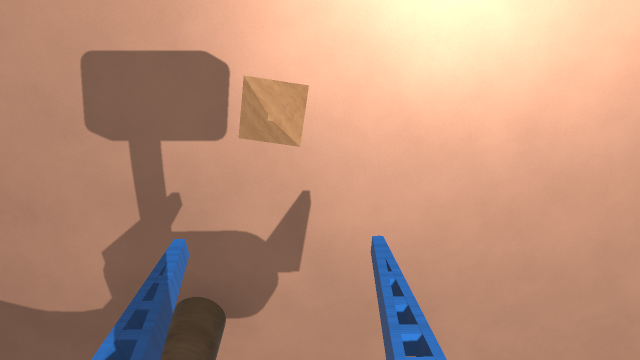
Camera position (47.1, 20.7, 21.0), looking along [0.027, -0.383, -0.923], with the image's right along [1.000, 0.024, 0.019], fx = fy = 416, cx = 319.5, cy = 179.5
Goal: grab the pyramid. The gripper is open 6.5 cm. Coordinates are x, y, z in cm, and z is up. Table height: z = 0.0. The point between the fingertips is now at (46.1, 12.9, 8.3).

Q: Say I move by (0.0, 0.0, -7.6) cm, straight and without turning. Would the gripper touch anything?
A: No.
